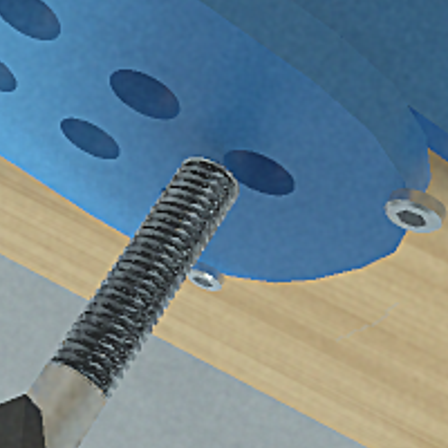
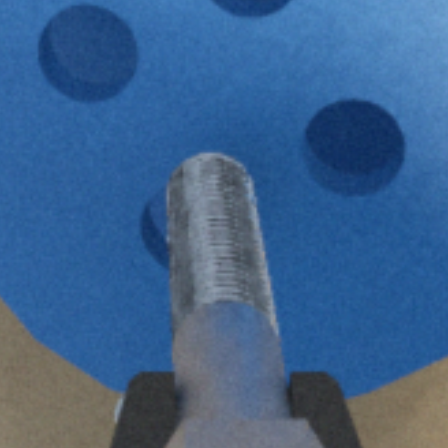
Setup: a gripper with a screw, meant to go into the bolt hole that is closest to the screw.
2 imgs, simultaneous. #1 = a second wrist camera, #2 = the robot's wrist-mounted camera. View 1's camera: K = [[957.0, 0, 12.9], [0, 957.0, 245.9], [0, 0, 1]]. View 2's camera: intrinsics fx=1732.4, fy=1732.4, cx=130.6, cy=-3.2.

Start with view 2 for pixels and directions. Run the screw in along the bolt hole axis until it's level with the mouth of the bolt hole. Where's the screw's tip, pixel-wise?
(212, 183)
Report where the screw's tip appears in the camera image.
(209, 192)
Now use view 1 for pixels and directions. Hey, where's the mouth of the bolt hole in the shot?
(258, 173)
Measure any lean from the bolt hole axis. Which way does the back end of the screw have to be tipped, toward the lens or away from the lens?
Away from the lens
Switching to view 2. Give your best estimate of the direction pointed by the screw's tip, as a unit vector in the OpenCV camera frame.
[0.01, -0.25, 0.97]
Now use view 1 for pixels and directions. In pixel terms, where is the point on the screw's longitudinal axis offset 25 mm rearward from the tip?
(66, 397)
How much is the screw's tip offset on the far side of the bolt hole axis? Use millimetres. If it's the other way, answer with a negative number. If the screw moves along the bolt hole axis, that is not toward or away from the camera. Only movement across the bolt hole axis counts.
1
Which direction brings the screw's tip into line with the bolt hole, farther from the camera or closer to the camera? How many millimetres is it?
Closer, 1 mm
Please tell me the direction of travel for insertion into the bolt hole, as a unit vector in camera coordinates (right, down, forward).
[0.49, -0.83, 0.28]
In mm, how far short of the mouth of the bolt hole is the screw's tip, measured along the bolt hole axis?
2 mm
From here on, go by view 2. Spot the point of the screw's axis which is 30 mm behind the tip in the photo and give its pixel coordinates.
(232, 408)
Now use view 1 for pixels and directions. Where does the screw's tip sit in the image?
(211, 177)
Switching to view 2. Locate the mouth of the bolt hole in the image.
(190, 228)
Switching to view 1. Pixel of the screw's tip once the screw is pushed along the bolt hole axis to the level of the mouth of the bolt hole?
(220, 161)
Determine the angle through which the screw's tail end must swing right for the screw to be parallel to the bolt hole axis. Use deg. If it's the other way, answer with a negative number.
4
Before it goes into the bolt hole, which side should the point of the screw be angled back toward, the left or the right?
It should be angled back toward the left.
